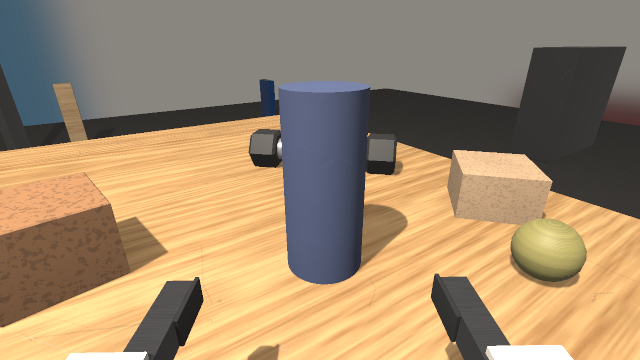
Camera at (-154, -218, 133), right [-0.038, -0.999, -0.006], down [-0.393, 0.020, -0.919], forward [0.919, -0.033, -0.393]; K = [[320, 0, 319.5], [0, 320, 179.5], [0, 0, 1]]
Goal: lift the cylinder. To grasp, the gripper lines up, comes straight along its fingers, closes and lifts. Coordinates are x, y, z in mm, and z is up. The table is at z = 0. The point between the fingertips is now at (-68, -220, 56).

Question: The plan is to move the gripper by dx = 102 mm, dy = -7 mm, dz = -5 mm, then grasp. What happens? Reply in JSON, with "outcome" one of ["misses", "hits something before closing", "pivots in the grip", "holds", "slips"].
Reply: {"outcome": "holds"}
